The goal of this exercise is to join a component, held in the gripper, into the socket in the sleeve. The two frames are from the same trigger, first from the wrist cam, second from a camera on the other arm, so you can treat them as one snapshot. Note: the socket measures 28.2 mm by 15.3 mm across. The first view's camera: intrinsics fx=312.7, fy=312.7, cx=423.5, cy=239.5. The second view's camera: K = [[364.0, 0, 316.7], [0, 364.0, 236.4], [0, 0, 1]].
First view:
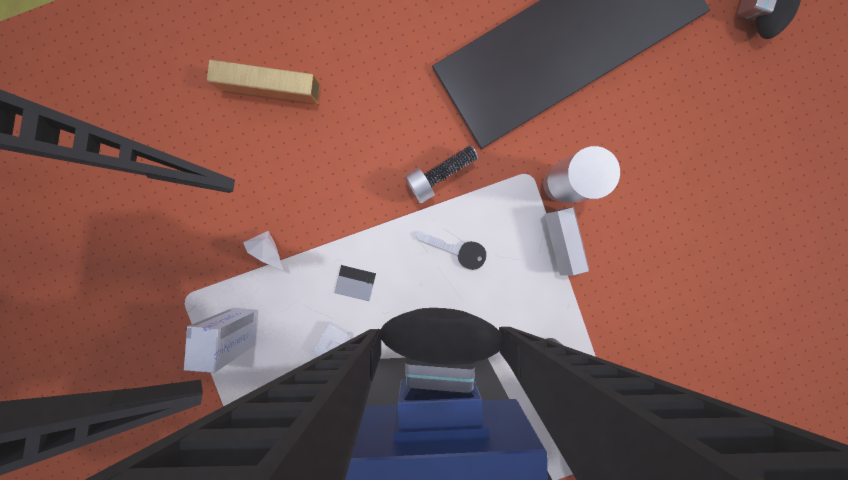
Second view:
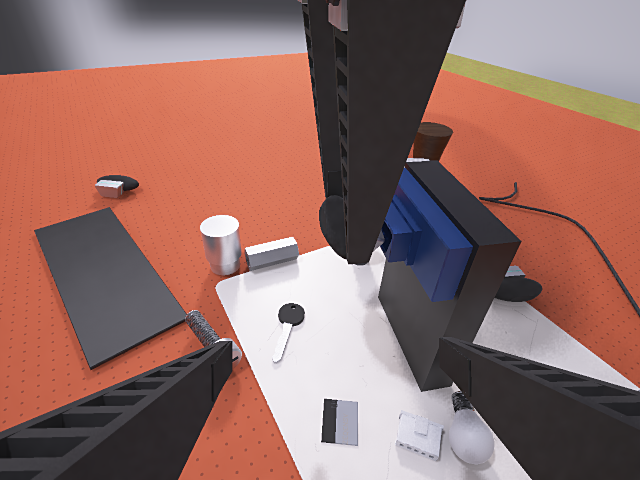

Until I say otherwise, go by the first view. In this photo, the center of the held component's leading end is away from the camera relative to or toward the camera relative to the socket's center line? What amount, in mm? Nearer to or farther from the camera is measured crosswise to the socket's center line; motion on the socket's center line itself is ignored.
Away, 2 mm
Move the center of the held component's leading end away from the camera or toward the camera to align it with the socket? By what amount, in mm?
Toward, 2 mm
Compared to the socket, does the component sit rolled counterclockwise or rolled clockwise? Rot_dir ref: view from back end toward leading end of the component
Clockwise
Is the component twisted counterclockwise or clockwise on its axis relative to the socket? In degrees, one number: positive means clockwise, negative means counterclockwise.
+7
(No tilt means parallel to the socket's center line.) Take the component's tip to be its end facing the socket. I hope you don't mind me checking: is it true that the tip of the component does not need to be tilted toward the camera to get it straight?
No
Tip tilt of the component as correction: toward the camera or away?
As correction, the tip should be tilted 20° toward the camera.
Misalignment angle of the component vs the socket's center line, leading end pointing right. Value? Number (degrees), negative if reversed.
-2
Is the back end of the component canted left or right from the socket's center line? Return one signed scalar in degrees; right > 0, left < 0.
+2
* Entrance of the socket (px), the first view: [438, 388]
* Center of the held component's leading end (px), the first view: [440, 377]
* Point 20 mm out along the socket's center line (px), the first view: [436, 341]
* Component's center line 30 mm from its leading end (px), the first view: [441, 318]
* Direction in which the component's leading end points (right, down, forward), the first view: [0.01, 0.93, 0.36]
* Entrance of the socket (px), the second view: [380, 230]
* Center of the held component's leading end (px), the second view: [373, 232]
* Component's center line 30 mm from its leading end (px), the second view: [326, 221]
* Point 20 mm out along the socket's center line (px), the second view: [347, 234]
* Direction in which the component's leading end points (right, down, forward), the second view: [0.91, 0.20, 0.36]
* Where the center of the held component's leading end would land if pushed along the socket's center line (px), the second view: [379, 232]
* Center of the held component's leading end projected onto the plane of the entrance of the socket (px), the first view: [440, 386]
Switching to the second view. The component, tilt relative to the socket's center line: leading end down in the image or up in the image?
Down
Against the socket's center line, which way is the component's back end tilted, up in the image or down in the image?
Up
